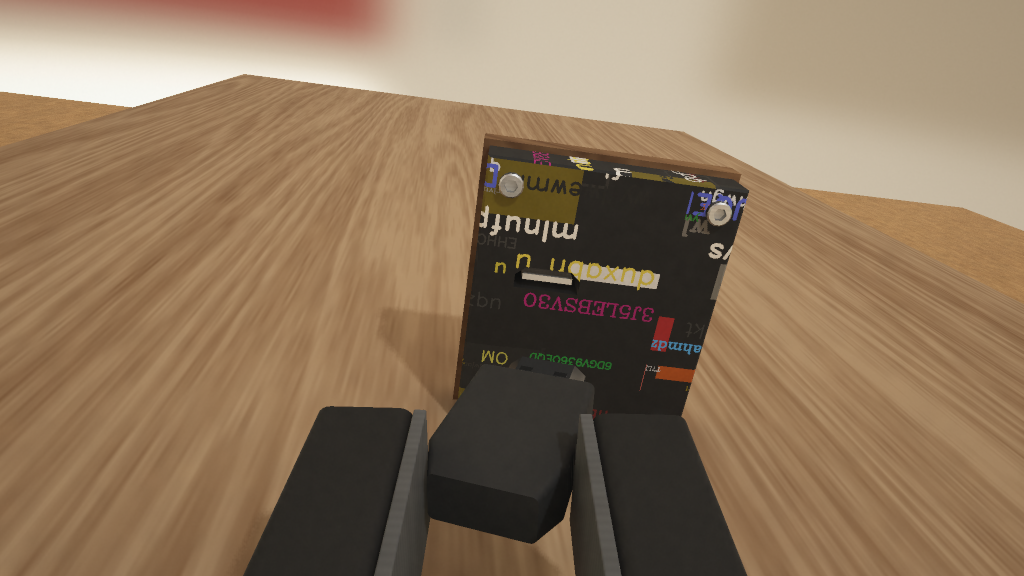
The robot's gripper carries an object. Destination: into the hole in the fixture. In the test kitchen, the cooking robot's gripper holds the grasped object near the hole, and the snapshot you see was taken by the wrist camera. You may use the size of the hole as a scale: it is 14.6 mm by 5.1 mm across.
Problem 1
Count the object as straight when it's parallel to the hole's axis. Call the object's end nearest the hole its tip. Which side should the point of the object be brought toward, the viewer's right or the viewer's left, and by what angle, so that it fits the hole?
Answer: The viewer's left, 16°
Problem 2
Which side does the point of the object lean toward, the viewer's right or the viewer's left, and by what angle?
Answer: The viewer's right, 16°
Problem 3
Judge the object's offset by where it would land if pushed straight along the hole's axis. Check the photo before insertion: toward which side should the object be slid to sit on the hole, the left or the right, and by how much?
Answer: The right, 2 mm
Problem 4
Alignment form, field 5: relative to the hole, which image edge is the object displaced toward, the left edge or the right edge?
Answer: Left edge
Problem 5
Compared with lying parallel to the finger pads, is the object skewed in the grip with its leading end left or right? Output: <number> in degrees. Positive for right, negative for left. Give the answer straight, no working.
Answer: +17
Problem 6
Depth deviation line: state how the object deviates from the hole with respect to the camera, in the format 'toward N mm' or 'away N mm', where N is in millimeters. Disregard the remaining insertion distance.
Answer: away 6 mm
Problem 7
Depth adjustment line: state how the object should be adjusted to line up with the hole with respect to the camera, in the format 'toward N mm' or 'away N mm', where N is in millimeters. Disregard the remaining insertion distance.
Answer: toward 6 mm
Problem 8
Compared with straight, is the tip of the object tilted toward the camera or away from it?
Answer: The tip is tilted 5° away from the camera.
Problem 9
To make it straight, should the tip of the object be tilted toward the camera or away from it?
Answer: The tip should be tilted 5° toward the camera.
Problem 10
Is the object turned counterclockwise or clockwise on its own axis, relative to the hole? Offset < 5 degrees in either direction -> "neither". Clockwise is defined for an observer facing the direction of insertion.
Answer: counterclockwise
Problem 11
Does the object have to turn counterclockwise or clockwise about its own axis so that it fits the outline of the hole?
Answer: clockwise
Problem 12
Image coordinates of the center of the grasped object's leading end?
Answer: (548, 371)
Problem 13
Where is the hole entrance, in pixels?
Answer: (547, 280)
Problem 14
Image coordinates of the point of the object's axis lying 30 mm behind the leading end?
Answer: (498, 473)
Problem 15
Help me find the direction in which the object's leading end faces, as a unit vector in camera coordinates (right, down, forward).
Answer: [0.29, -0.34, 0.90]
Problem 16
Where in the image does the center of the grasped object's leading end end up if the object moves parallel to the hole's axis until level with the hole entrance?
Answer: (541, 305)
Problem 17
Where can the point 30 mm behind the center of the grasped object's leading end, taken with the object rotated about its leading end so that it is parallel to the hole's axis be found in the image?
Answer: (560, 486)
